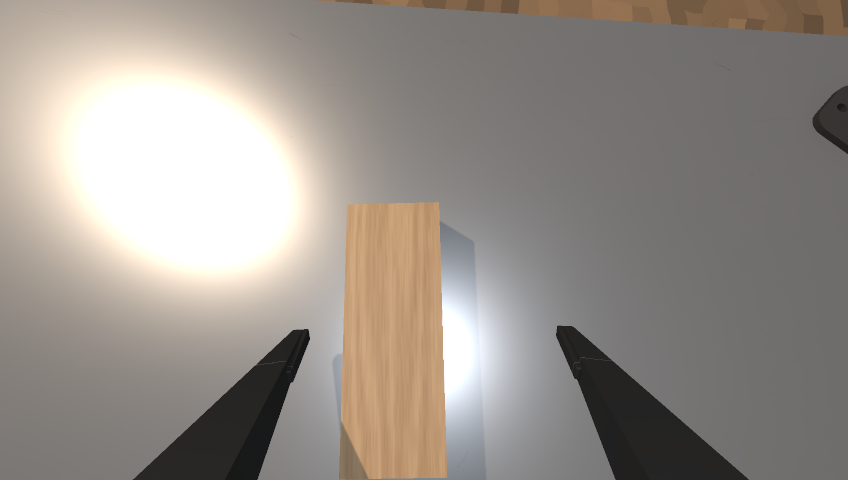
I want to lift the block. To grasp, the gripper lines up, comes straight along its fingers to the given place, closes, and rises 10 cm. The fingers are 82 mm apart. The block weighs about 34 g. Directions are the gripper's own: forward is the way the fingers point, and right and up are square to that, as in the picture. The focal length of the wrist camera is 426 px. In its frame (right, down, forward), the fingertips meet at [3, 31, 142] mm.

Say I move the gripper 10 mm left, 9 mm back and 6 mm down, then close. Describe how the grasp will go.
It's held firmly, and lifts cleanly.

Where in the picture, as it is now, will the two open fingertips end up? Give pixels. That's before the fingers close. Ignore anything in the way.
[273, 367] and [530, 363]

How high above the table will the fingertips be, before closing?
19 mm
